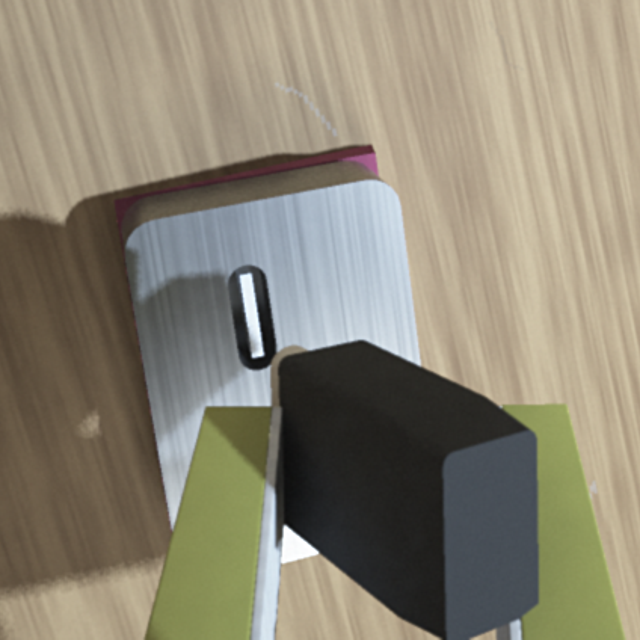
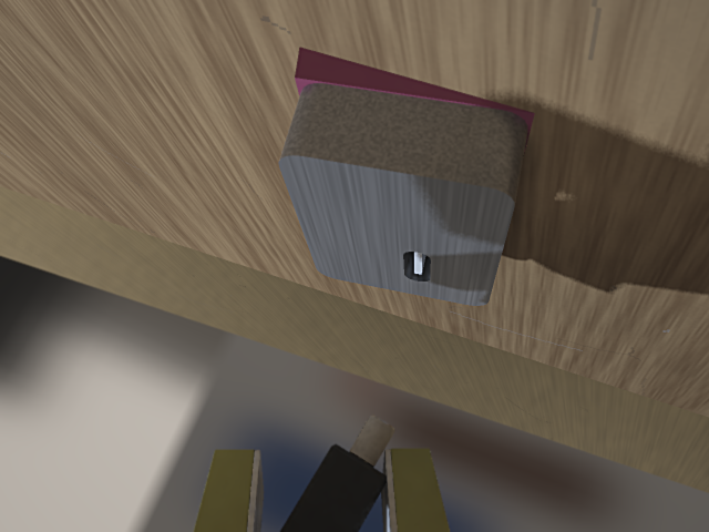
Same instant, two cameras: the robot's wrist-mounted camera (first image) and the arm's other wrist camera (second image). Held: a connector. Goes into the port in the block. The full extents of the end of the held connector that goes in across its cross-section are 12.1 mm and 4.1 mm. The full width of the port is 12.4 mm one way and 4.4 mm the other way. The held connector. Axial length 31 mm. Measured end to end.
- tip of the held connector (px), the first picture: (290, 409)
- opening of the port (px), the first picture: (252, 318)
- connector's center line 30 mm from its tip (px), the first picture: (488, 533)
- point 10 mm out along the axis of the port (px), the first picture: (265, 349)
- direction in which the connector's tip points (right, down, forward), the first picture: [-0.56, -0.07, 0.82]
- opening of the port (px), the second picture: (417, 267)
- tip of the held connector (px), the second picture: (382, 424)
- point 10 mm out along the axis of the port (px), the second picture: (404, 325)
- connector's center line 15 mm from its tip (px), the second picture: (328, 515)
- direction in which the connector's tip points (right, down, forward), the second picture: [0.52, -0.81, 0.26]
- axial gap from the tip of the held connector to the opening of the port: 25.6 mm
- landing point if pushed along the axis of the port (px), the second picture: (417, 267)
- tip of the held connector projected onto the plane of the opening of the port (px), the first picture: (252, 318)

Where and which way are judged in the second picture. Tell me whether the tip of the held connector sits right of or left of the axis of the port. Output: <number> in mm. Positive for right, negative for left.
0.0

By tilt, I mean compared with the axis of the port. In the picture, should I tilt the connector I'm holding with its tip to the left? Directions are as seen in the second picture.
Yes

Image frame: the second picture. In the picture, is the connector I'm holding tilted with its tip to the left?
No

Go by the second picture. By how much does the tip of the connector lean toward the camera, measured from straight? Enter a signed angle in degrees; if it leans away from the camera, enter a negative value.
3°

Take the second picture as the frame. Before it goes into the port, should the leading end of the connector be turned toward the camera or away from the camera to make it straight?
away

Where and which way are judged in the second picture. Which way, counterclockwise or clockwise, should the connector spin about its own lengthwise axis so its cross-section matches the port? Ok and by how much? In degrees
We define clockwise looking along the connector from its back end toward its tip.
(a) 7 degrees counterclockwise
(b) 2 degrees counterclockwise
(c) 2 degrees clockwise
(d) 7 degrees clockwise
a

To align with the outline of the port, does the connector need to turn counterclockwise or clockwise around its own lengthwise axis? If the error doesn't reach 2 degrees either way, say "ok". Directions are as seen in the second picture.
counterclockwise

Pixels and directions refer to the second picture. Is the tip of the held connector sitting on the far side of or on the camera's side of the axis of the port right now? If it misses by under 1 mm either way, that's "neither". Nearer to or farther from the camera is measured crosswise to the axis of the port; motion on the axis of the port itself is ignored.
neither
